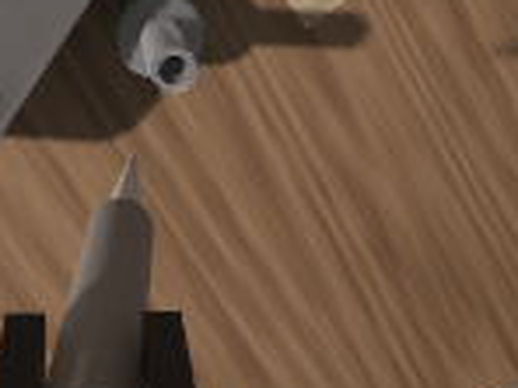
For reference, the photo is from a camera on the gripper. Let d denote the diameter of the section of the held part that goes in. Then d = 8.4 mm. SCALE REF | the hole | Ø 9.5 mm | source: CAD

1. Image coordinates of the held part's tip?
[133, 157]
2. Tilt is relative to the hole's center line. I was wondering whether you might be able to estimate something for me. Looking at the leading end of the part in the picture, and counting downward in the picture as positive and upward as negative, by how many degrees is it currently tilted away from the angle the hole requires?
+3°
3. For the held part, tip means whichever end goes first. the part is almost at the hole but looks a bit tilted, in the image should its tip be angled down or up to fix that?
its tip should be angled up.
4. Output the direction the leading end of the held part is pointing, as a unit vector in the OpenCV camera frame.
[0.05, -0.17, 0.98]
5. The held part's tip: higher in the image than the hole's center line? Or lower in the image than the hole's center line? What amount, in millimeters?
4.4 mm lower
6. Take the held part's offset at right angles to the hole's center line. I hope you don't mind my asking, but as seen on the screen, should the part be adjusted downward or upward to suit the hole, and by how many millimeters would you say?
Upward, 4.4 mm
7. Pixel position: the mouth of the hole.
[173, 70]
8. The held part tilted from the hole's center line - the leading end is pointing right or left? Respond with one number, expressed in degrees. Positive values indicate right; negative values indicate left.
6
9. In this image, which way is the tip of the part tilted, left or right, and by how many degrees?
Right, 6 degrees
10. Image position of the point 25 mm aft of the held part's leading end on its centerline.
[128, 190]
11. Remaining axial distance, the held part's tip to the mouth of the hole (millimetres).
Unclear when looking along the axis: roughly 49 to 80 mm. A look from the side would settle it.
